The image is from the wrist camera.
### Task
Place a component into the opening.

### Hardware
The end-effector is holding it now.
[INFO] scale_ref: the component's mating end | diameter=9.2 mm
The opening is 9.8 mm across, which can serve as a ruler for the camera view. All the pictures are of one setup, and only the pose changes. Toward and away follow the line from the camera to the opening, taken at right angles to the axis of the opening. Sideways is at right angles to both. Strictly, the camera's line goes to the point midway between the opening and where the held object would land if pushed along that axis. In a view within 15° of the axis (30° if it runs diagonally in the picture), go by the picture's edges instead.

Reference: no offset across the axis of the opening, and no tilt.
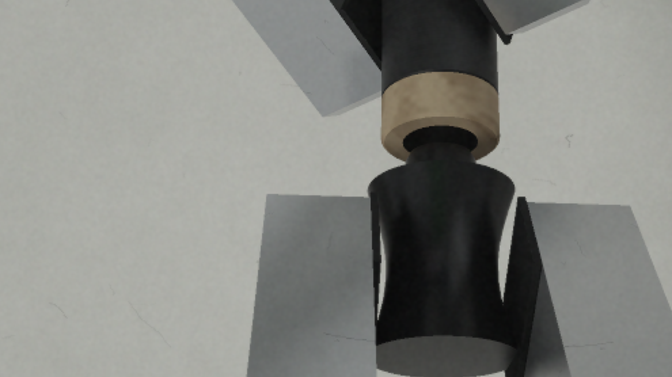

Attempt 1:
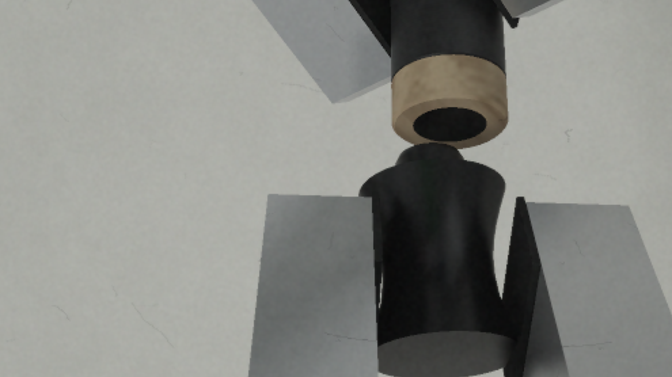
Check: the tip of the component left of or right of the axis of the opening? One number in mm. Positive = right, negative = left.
-2.8
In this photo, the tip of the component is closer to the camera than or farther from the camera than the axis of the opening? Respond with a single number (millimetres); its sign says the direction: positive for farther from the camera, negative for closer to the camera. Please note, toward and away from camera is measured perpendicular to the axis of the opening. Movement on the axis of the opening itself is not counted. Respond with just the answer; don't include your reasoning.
-1.4
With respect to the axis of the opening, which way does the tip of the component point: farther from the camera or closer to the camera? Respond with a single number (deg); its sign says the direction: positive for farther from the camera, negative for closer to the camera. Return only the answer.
1.4
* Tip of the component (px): (429, 157)

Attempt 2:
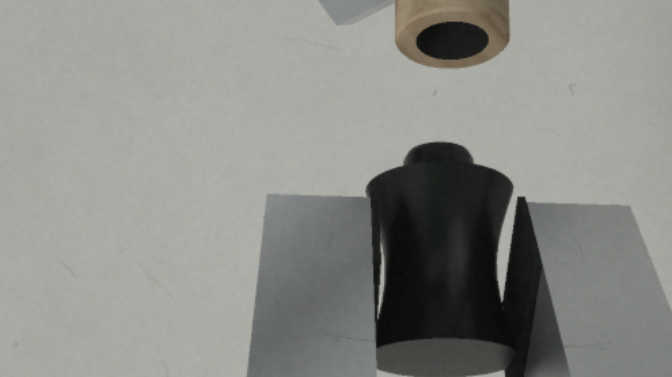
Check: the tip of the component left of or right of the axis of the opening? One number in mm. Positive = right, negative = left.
-2.1
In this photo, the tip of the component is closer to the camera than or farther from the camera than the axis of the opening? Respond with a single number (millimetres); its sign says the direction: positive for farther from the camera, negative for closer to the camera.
0.0
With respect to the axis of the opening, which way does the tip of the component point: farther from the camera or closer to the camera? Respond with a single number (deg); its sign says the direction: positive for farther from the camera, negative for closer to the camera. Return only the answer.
-1.0
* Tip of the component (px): (438, 155)

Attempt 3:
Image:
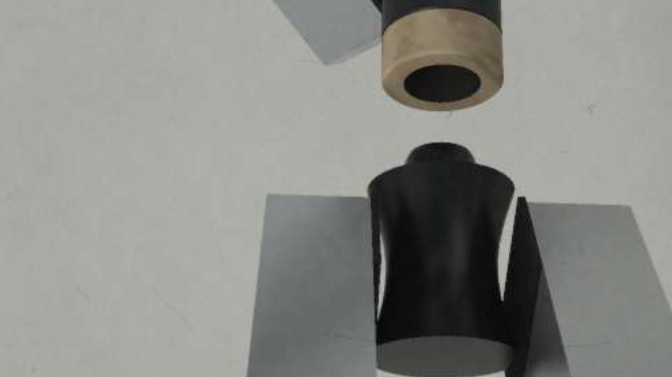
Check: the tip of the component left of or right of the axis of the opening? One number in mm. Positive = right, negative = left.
-0.4
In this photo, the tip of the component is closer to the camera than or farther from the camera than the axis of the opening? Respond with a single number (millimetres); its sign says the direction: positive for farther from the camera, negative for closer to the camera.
6.5
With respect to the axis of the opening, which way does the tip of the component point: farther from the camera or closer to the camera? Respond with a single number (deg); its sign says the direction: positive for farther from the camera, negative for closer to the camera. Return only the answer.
-0.2
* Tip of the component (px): (440, 155)

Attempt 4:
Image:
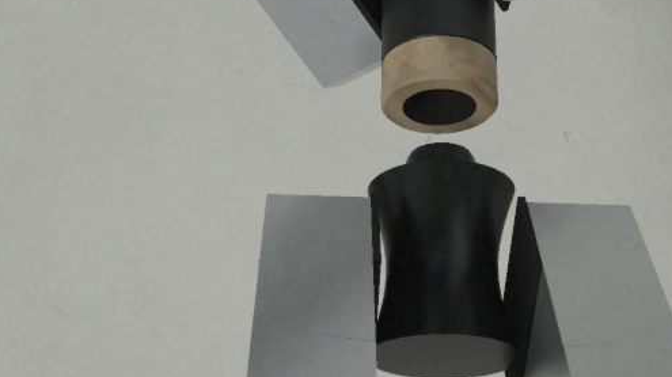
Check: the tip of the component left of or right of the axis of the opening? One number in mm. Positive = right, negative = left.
0.0
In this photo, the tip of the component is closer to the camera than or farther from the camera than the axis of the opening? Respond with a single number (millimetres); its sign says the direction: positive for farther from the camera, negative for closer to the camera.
0.1
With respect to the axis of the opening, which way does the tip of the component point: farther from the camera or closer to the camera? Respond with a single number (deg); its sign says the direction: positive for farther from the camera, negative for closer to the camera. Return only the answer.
-0.4
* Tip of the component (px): (440, 156)

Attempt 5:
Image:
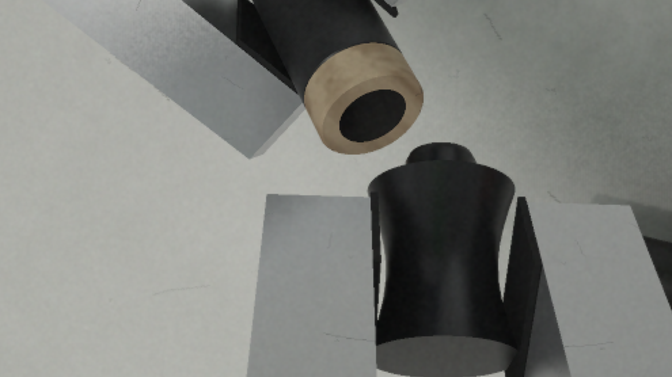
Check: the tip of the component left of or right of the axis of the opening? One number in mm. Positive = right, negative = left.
5.3
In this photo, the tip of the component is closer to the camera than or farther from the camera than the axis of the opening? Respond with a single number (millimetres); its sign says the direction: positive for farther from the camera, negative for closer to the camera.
-0.2
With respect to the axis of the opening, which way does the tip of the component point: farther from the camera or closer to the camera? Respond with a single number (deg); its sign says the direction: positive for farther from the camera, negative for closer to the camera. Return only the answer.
-7.2
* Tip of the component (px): (440, 156)

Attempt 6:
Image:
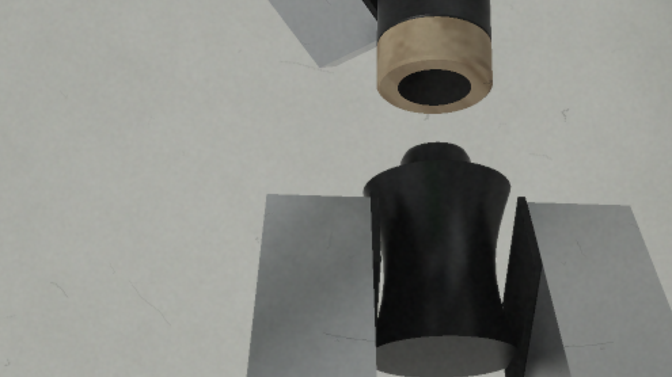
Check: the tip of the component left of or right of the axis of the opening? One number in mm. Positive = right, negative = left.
0.0
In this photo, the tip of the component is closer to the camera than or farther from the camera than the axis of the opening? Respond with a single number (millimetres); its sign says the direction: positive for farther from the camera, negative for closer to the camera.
-0.2
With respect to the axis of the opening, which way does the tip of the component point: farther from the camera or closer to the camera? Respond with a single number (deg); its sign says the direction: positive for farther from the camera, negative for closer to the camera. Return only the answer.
-0.1
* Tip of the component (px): (435, 155)

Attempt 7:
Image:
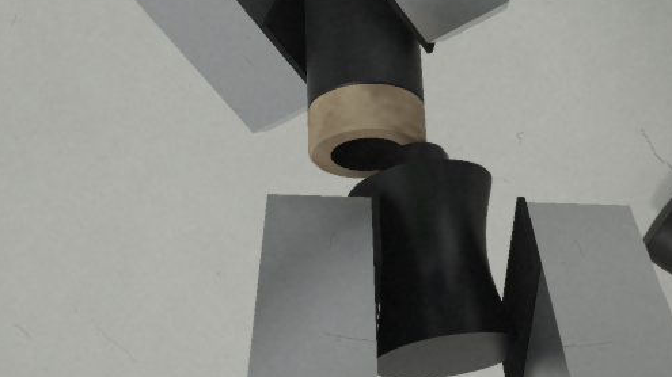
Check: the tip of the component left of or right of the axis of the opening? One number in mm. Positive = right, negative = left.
5.8
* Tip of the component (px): (413, 156)
